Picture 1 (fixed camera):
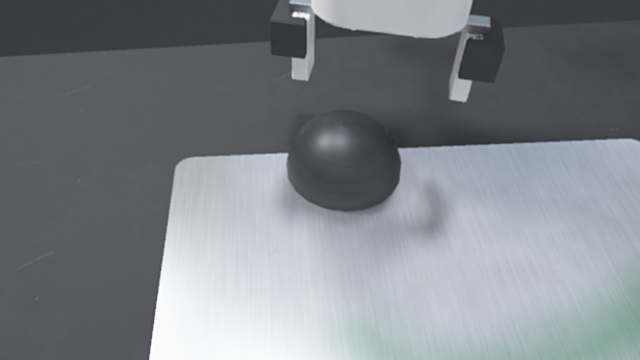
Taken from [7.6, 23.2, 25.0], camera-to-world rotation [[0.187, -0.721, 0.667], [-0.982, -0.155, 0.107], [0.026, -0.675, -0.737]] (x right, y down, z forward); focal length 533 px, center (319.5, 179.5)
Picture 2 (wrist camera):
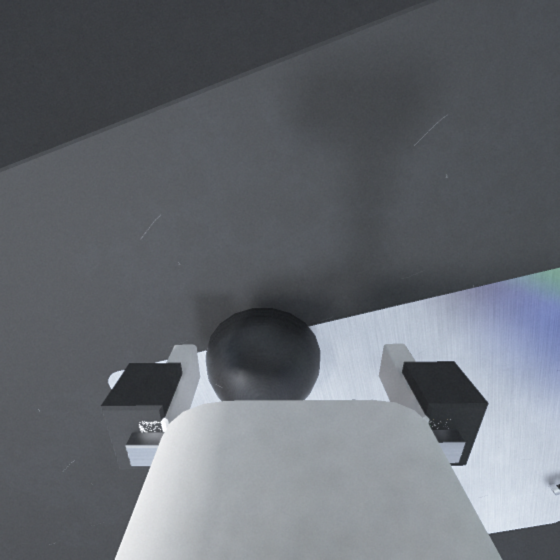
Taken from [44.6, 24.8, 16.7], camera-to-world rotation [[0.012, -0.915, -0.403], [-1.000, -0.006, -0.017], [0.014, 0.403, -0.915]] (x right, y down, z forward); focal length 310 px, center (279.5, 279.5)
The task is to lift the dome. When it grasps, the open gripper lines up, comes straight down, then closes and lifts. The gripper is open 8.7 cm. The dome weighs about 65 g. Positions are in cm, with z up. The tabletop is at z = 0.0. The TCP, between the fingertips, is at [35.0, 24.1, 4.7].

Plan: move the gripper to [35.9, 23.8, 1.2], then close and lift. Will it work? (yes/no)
no
